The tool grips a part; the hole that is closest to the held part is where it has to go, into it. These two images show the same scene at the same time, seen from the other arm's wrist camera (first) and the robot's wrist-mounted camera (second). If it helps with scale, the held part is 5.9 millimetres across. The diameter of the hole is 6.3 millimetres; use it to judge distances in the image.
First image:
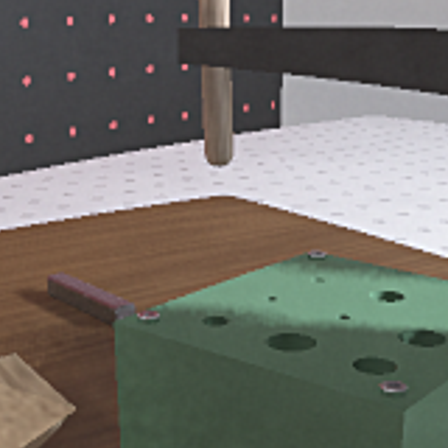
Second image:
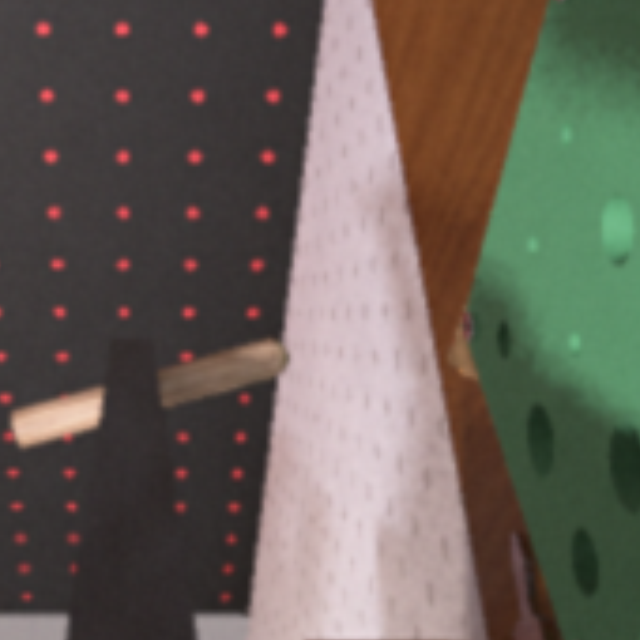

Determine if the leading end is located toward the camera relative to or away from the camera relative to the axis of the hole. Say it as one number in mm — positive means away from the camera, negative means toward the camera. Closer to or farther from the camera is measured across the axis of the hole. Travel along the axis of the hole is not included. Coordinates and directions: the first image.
-2.1
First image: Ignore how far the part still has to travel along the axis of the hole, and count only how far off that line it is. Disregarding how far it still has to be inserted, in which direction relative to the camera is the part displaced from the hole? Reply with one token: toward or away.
toward
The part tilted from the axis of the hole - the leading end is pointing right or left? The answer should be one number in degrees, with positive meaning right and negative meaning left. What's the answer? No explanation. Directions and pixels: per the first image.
2
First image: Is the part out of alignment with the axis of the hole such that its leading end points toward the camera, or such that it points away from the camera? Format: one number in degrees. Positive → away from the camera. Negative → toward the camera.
16
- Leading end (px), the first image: (219, 165)
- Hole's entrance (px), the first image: (216, 321)
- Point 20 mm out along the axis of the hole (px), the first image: (215, 233)
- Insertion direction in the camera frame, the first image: [-0.01, 0.92, 0.40]
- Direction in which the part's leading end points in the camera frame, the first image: [0.01, 0.77, 0.64]
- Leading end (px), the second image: (288, 353)
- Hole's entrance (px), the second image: (503, 340)
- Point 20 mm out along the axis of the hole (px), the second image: (380, 339)
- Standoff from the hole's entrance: 35.0 mm
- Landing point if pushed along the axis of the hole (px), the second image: (505, 354)
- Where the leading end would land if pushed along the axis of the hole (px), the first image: (220, 324)
